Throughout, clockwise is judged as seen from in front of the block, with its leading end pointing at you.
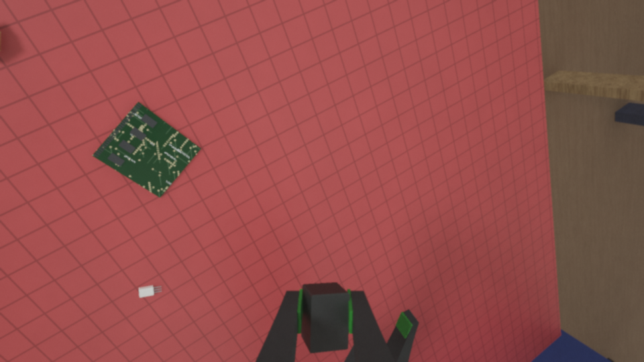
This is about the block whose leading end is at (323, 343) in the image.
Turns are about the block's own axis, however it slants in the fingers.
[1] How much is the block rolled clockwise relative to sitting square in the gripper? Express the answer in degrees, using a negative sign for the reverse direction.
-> 16
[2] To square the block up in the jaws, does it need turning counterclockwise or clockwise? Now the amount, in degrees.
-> Counterclockwise, 16 degrees
